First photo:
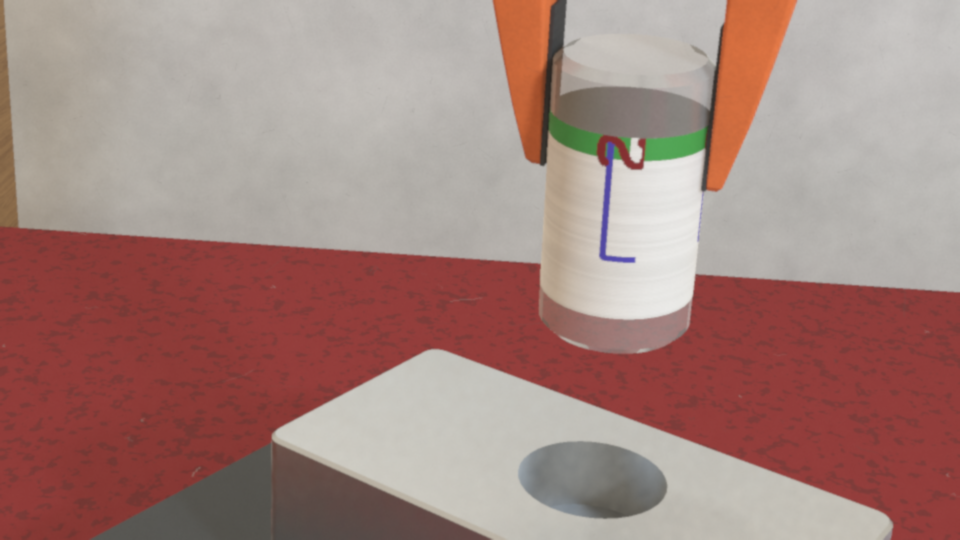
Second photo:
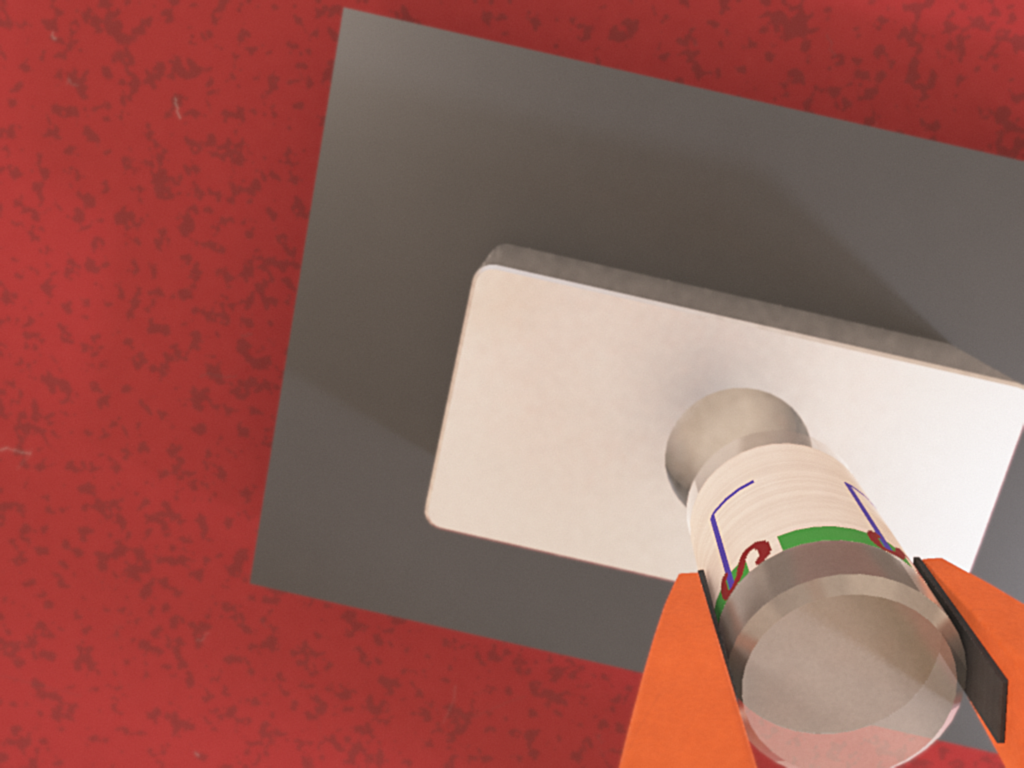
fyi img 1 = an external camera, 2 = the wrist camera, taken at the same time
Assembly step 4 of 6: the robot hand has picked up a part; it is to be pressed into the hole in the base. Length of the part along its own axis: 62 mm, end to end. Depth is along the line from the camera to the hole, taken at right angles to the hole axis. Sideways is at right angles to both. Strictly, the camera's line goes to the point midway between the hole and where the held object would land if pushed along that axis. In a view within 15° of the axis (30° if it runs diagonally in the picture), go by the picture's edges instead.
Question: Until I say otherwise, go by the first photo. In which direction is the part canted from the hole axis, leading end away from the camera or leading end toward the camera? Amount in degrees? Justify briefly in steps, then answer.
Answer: Leading end at (613, 322)
50 mm back along its center line: (631, 107)
If it were straight, that would be at (636, 104)
The difference has a component of 3.2 px toward the camera
At about 1.26 px/mm, that's 3.2 / 1.26 = 2.5 mm
Its back end leans asin(2.5 / 50) = 3° that way, so its leading end points away from the camera
Final answer: away, 3 degrees
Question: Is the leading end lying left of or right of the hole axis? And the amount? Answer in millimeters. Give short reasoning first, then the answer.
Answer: Leading end at (613, 322), hole at (592, 478)
Gap along the axis ≈ 38.5 mm
Pushed straight in, it lands at (597, 472)
Its miss has a component of 3.9 px right
Scale that way ≈ 4.33 px/mm
Offset = 3.9 / 4.33 = 0.9 mm
Final answer: right, 0.9 mm
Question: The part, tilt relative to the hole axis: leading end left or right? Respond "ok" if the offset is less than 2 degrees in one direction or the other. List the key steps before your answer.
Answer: Leading end at (613, 322)
50 mm back along its center line: (631, 107)
If it were straight, that would be at (636, 104)
The difference has a component of 5.3 px left
At about 4.82 px/mm, that's 5.3 / 4.82 = 1.1 mm
Its back end leans asin(1.1 / 50) = 1° that way, so its leading end points right
Final answer: ok
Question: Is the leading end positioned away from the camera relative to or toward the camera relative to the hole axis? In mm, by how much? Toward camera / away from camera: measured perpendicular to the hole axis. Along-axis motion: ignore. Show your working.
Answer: The first photo: leading end at (613, 322), hole at (592, 478)
The second photo: leading end at (770, 505), hole at (738, 458)
Let g be the gap along the axis, d the offset away from the first photo's camera, and s the offset to the right in the first photo
s ≈ 0.9 mm
In the first photo it looks 34.7 mm out along the axis: 0.86 g + 0.5 d = 34.7
In the second photo it looks 11.1 mm out along the axis: 0.35 g - 0.92 d + 0.2 s = 11.1
Solving: g = 38.7 mm, d = 2.9 mm
Final answer: away, 2.9 mm
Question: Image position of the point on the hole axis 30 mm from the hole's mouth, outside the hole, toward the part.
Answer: (604, 361)
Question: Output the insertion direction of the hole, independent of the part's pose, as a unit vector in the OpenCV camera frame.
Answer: [-0.06, 0.92, 0.38]
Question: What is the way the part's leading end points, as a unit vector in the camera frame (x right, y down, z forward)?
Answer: [-0.04, 0.90, 0.43]
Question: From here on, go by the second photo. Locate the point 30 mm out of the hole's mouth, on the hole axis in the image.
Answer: (761, 504)
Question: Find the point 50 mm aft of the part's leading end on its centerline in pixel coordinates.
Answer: (829, 643)
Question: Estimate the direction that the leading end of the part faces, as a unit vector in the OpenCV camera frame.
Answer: [0.06, -0.30, 0.95]
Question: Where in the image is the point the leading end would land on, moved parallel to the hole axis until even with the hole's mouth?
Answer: (739, 446)
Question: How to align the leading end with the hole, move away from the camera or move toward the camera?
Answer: away
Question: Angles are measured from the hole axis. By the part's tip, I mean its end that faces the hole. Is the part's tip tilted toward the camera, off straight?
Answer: Yes.
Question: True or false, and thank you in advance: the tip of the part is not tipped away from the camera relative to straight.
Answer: True
